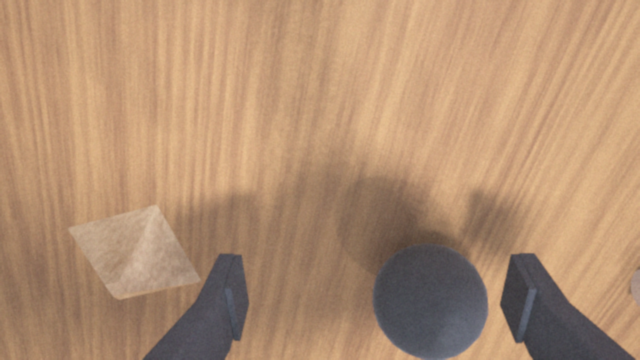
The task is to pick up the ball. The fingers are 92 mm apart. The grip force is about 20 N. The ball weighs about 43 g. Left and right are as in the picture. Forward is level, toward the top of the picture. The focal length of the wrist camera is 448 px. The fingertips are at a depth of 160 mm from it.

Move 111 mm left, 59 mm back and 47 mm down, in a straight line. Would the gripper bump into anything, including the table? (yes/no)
yes

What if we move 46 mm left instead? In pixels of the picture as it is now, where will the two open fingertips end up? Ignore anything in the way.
(121, 275) and (373, 275)

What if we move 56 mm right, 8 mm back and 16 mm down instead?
(394, 270) and (634, 270)
